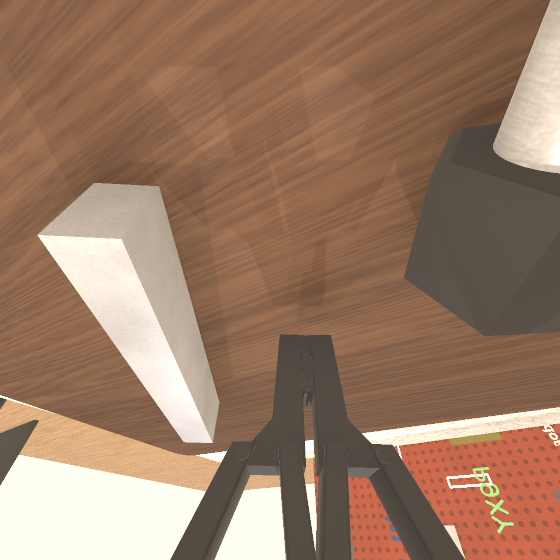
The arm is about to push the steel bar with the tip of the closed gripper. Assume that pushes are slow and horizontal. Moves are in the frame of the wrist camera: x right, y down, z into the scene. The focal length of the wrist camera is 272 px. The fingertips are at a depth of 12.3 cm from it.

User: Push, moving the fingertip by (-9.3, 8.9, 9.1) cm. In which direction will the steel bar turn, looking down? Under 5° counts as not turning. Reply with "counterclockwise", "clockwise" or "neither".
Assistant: clockwise

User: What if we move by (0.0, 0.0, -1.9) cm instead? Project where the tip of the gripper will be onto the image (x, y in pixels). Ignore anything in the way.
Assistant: (308, 355)

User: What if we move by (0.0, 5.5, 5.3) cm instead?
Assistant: (296, 408)

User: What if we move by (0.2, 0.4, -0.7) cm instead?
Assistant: (310, 357)

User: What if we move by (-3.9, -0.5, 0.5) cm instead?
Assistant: (220, 330)

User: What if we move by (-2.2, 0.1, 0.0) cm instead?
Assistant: (255, 346)

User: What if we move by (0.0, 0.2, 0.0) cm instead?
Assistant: (304, 349)
